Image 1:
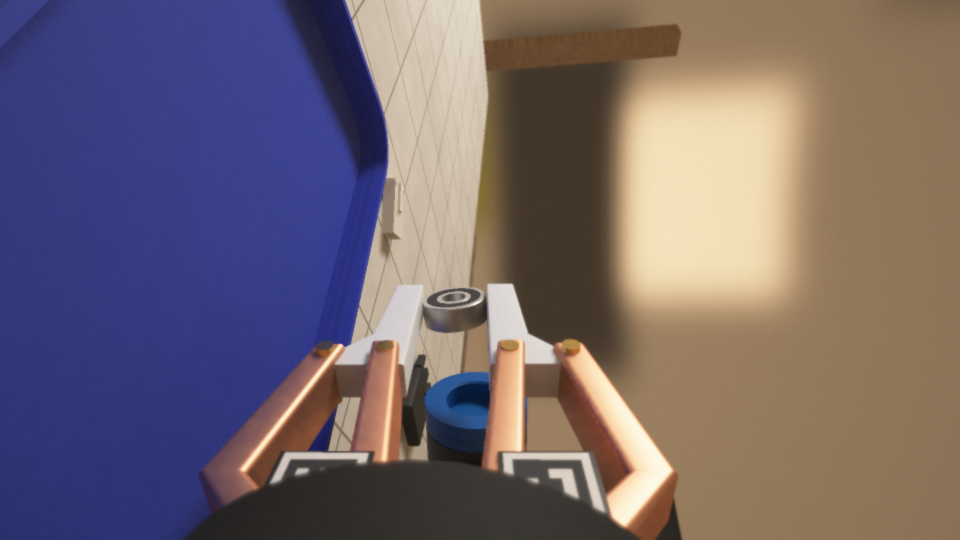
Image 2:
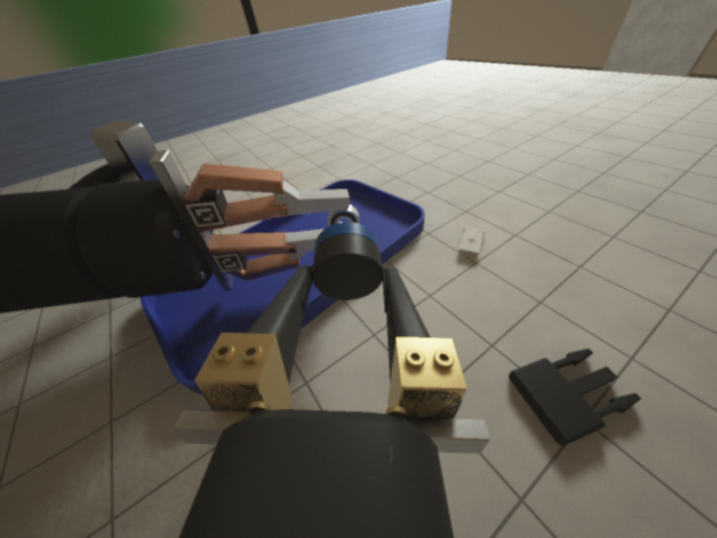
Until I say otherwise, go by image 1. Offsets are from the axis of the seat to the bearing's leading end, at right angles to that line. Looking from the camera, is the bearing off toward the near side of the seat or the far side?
Near side

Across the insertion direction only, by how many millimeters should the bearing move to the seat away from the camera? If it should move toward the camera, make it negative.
+1.2 mm

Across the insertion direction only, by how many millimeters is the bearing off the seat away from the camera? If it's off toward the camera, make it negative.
-1.2 mm

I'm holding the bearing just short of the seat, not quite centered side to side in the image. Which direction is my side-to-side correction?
Rightward.

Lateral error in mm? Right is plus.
-6.3 mm

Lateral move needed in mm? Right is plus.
6.3 mm

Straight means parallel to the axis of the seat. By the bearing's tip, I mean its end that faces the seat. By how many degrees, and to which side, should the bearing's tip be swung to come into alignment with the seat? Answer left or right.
5 degrees, left
